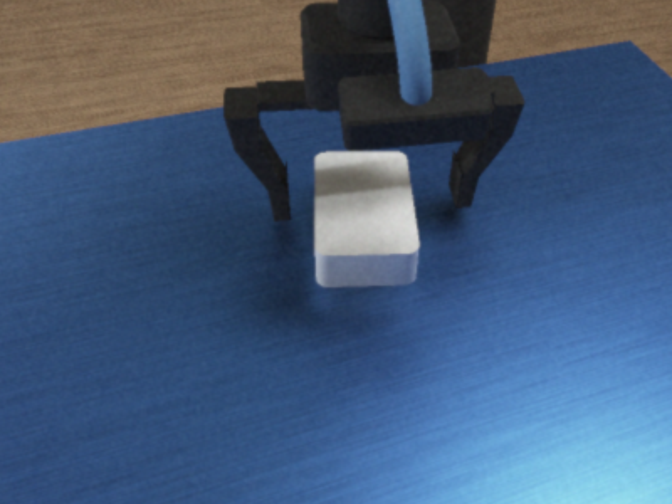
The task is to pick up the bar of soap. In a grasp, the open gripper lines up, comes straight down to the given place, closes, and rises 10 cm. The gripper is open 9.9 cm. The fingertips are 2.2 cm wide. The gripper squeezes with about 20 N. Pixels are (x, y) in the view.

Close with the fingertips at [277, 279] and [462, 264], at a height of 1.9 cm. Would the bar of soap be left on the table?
Yes
